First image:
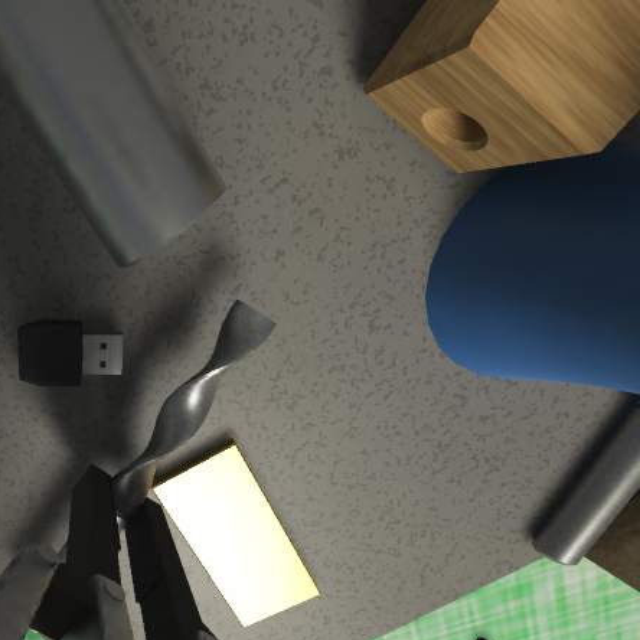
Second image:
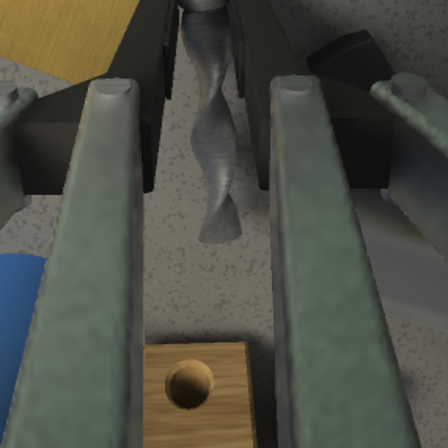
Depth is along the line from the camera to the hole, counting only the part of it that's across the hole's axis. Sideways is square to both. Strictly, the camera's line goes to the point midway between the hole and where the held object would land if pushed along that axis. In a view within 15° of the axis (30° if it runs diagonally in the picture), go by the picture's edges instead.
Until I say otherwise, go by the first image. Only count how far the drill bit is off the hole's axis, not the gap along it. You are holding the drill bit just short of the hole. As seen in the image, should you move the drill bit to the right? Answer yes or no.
Yes
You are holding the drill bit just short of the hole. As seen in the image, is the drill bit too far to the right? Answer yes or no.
No
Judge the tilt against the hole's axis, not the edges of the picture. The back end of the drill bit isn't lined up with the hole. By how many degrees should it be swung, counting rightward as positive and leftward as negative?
-2°
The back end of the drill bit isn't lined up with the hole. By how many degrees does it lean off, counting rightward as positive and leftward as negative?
+2°
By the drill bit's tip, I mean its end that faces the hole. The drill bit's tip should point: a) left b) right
b
